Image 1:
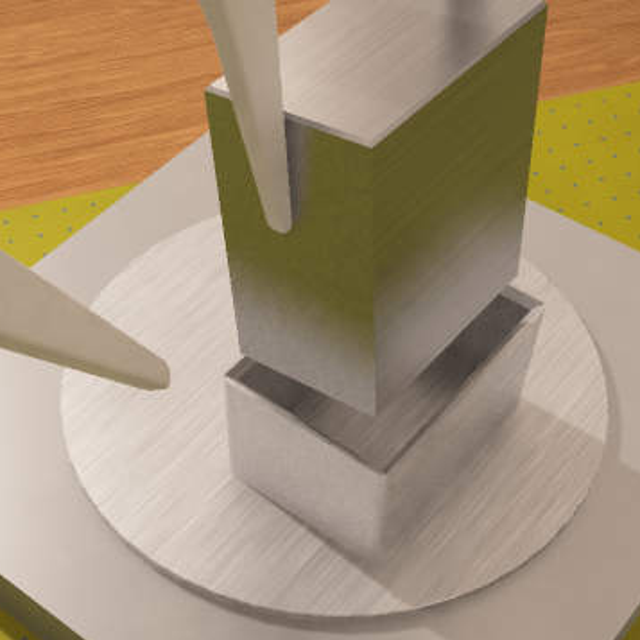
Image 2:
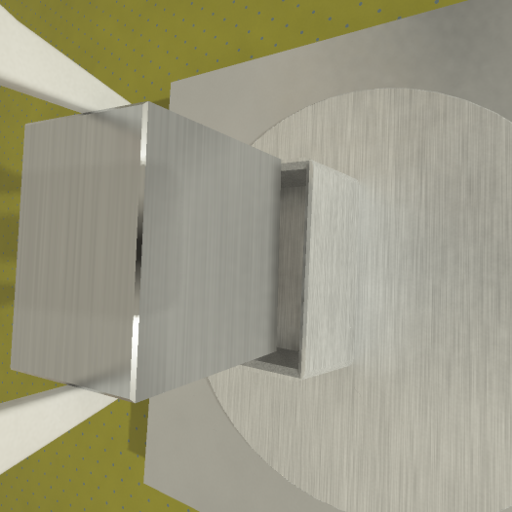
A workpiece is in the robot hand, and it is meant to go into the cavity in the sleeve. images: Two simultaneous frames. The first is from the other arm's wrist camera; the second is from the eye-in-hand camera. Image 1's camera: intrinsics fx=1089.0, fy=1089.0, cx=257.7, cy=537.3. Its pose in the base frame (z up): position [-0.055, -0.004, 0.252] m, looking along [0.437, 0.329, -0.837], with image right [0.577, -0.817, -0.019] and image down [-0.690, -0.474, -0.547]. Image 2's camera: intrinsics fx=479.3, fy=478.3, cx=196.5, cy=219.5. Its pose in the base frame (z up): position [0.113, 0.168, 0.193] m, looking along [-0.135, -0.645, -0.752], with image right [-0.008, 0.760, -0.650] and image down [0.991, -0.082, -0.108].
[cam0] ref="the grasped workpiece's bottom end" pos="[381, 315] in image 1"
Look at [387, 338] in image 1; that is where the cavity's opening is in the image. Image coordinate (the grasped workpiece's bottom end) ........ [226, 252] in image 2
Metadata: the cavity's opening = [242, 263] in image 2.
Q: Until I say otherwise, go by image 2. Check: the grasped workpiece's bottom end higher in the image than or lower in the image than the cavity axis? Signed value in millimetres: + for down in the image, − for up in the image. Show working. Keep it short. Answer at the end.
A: Leading end at [226, 252], cavity at [242, 263]
Gap along the axis ≈ 9.7 mm
Pushed straight in, it lands at [244, 253]
Its miss has a component of 10.0 px up in the image
Scale that way ≈ 3.05 px/mm
Offset = 10.0 / 3.05 = 3.3 mm
So: -3.3
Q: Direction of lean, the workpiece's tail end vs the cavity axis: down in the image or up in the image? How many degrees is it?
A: down, 2 deg
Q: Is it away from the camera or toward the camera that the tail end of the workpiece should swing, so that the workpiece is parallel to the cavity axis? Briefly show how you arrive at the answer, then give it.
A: Leading end at [226, 252]
50 mm back along its center line: [114, 248]
If it were straight, that would be at [97, 239]
The difference has a component of 17.0 px toward the camera
At about 2.75 px/mm, that's 17.0 / 2.75 = 6.2 mm
Its tail end leans asin(6.2 / 50) = 7° that way, so its leading end points away from the camera
So: away
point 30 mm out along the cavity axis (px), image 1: [398, 238]
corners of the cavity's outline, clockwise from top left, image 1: [236, 374], [390, 231], [532, 304], [383, 463]
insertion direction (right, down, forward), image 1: [0.02, 0.55, 0.84]
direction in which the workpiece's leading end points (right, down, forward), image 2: [0.55, 0.07, 0.83]
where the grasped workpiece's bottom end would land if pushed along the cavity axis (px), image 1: [378, 346]
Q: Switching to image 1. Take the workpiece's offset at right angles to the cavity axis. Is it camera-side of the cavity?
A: Yes.
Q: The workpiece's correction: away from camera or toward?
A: Away from the camera.
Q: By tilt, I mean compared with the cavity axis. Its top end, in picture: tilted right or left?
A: left
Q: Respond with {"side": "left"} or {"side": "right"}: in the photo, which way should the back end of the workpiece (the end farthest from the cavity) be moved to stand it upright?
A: {"side": "right"}
